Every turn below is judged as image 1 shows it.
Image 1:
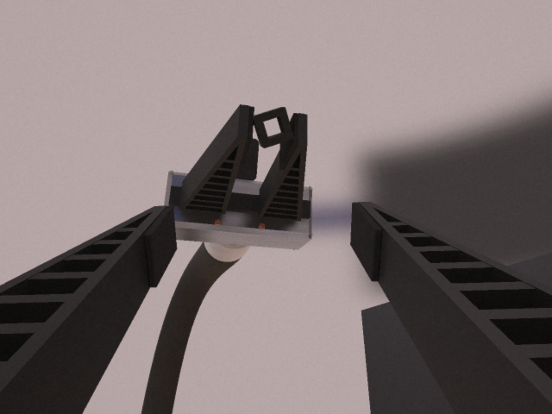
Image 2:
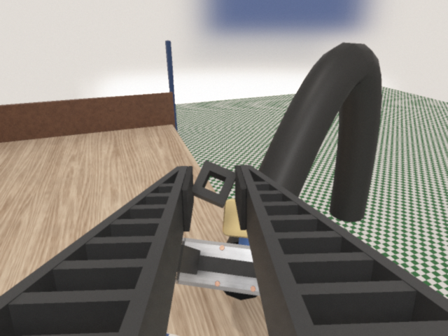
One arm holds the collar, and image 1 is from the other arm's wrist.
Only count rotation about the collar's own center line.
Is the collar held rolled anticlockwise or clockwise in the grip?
Anticlockwise

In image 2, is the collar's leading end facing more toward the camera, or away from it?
Away

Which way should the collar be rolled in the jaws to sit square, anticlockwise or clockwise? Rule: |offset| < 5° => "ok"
Clockwise
